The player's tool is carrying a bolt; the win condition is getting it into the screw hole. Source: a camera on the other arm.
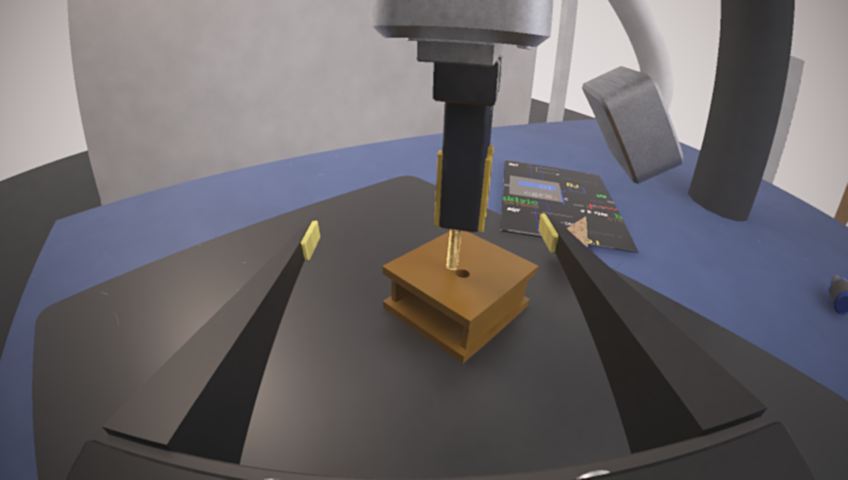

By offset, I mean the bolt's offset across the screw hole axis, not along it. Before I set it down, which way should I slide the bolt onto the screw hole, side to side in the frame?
Right
